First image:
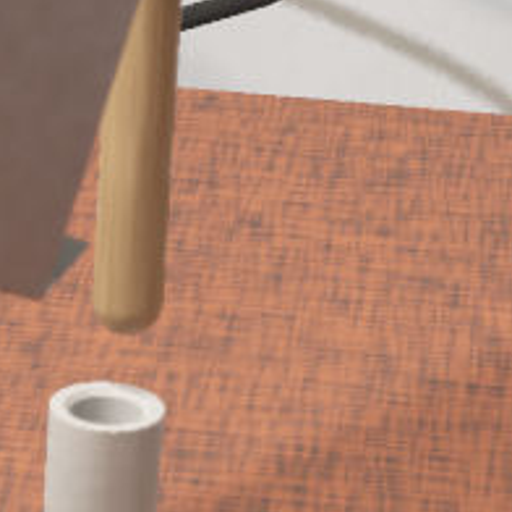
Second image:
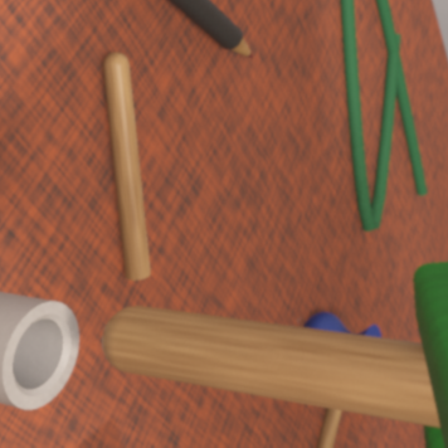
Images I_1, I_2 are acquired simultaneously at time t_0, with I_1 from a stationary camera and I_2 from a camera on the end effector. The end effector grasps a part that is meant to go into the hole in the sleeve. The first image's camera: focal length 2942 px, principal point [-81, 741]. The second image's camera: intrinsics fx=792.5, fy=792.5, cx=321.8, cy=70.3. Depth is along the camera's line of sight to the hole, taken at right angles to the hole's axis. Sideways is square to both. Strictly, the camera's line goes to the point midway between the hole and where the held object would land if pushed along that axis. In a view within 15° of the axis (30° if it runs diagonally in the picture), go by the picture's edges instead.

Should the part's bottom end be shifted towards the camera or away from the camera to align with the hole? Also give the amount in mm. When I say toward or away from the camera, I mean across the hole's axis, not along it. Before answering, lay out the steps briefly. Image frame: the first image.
The first image: tip at [126, 332], hole at [106, 406]
The second image: tip at [109, 335], hole at [43, 354]
Let g be the gap along the axis, d the offset away from the first image's camera, and s the offset to the right in the first image
s ≈ 1.4 mm
In the first image it looks 6.8 mm out along the axis: 0.91 g + 0.42 d = 6.8
In the second image it looks -3.2 mm across the axis (down is positive): -0.98 d + 0.22 s = -3.2
Solving: g = 5.8 mm, d = 3.6 mm
So: 3.6 mm towards
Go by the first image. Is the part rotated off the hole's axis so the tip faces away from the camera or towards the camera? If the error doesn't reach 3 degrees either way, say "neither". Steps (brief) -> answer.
If it were straight, the part would be seen about 67° from end-on
It's seen about 68° from end-on
Its back end leans 68 - 67 = 1° away from the camera, so its tip points towards the camera
So: neither
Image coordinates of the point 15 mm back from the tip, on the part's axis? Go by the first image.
[135, 175]
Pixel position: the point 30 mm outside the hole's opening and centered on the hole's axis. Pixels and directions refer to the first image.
[126, 90]
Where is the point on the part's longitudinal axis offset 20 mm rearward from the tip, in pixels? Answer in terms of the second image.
[280, 361]
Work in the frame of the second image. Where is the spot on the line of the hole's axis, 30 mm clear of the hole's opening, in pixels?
[302, 410]
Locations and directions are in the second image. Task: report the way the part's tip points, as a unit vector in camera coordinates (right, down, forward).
[-0.91, 0.02, 0.41]
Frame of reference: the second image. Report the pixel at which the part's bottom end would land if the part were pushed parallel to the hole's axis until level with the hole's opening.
[66, 326]
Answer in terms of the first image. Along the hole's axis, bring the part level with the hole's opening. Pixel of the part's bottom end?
[122, 391]
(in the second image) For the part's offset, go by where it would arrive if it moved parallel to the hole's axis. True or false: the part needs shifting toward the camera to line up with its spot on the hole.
True
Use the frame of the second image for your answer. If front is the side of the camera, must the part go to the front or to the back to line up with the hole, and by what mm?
To the front, 2.2 mm.
